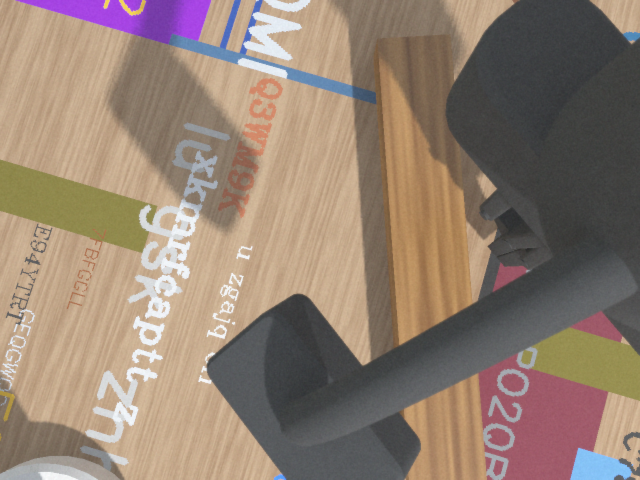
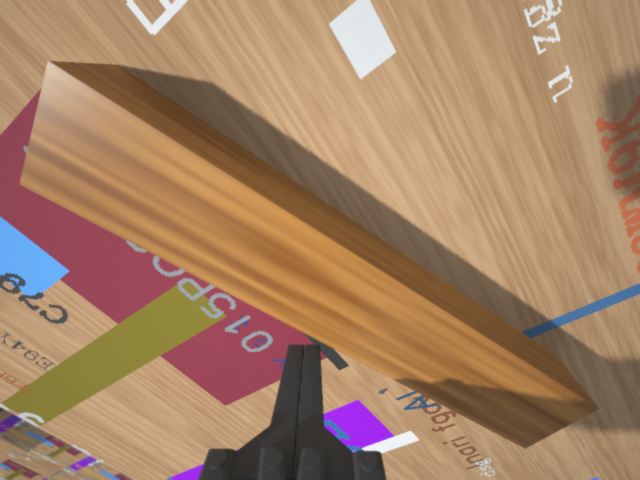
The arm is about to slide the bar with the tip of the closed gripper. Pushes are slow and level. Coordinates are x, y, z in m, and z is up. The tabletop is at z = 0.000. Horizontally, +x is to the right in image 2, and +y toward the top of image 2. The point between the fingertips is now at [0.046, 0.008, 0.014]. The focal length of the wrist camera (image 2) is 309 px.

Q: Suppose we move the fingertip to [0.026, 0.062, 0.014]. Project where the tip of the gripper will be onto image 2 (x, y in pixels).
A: [239, 232]

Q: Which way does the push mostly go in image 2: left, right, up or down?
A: up

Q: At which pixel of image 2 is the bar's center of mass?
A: [360, 292]

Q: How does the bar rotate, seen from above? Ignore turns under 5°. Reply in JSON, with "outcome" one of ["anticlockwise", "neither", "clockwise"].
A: {"outcome": "clockwise"}

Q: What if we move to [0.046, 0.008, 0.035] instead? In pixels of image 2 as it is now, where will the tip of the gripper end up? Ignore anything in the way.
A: [300, 404]

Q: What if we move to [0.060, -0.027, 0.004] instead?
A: [336, 389]
